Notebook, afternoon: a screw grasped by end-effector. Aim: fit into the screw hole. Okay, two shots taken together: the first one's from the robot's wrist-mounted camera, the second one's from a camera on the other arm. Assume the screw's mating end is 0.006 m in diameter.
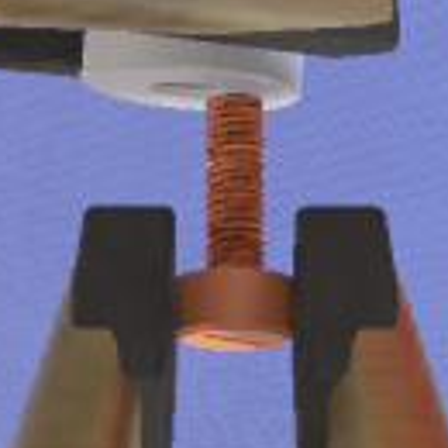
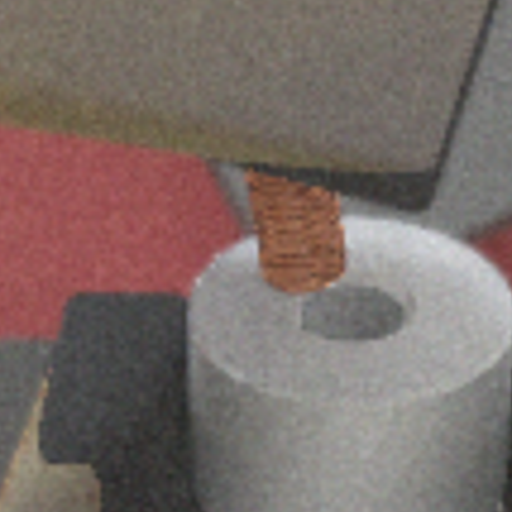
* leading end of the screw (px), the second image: (305, 268)
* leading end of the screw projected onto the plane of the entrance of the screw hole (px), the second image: (305, 275)

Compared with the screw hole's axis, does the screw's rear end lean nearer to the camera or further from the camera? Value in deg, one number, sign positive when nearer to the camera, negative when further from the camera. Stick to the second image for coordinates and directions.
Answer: +3
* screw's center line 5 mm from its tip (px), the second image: (295, 208)
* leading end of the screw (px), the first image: (235, 101)

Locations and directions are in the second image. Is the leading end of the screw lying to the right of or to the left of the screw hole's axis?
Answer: left

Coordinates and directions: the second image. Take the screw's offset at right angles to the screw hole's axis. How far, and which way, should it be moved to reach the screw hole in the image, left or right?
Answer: 3.1 mm right
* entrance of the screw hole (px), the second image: (352, 304)

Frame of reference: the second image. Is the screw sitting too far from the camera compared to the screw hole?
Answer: Yes

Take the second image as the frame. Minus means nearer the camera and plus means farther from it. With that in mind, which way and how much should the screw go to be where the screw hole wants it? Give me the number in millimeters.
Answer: -3.3 mm
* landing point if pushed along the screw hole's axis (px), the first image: (235, 95)
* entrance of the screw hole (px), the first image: (190, 91)
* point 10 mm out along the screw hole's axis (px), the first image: (182, 191)
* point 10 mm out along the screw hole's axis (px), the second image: (355, 175)

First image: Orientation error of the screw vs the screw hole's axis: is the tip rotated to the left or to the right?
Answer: left
